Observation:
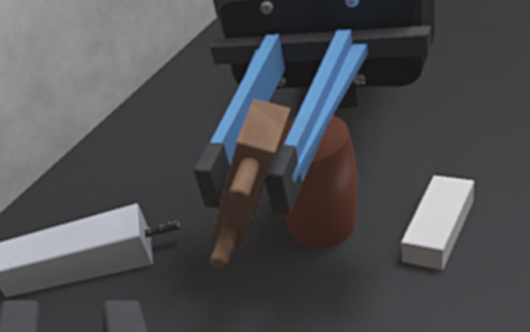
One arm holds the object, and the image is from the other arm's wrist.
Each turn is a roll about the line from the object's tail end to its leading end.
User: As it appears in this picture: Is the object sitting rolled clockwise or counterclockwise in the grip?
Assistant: Clockwise

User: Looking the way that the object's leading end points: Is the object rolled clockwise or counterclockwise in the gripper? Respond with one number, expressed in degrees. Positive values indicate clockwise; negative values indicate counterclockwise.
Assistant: -22

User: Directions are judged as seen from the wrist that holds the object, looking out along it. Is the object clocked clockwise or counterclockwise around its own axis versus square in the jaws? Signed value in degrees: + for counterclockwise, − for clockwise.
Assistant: 22
